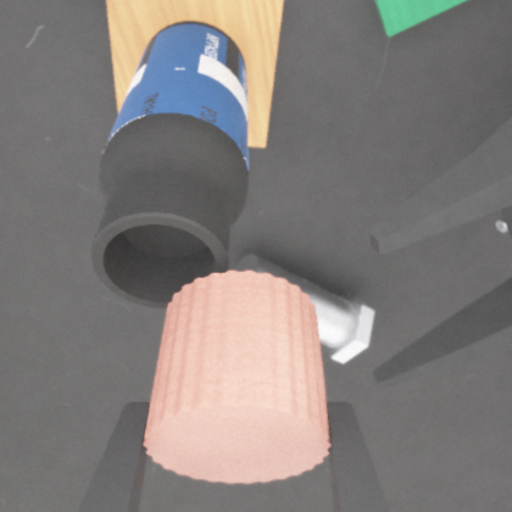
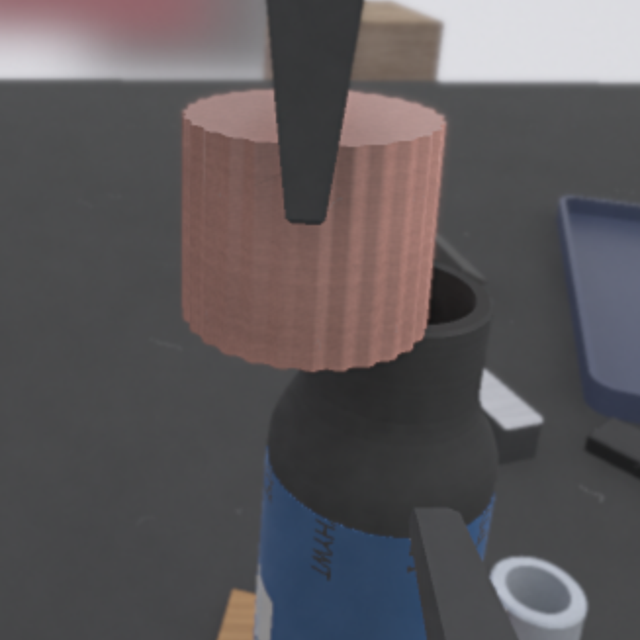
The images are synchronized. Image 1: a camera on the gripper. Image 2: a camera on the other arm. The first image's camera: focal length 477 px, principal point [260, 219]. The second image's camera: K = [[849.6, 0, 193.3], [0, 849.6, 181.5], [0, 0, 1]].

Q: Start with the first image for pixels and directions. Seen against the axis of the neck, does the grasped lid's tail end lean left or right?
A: left
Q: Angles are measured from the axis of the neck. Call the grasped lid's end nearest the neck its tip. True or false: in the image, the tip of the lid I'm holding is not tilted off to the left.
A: True
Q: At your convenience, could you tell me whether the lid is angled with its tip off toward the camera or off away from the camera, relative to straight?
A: Toward
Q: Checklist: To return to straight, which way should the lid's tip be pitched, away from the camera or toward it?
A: The tip should be pitched 2° away from the camera.
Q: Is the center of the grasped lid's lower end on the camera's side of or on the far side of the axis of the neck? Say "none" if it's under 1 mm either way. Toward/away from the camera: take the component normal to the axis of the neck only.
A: far side
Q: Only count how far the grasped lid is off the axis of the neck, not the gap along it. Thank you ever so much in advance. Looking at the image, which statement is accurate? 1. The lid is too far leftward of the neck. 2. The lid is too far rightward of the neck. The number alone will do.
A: 2
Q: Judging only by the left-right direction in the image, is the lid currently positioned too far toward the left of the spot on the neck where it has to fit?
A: No
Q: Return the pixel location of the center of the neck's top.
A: [160, 266]
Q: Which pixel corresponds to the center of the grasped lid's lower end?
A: [242, 320]
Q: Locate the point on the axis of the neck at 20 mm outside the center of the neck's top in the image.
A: [146, 342]
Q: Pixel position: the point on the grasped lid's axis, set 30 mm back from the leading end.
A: [237, 448]
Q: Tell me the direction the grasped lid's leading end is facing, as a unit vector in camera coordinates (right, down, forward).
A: [0.00, -0.67, 0.74]
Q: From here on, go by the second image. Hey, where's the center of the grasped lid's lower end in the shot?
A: [302, 310]
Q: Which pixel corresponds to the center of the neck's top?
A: [399, 288]
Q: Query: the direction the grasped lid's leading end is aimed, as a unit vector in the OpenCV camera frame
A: [-0.01, 0.95, 0.30]
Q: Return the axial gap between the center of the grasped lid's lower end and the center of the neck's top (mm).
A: 3 mm
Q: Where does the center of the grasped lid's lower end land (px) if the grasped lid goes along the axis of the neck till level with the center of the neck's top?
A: [300, 330]
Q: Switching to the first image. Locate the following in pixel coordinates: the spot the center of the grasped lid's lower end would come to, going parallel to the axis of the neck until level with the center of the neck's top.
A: [241, 309]
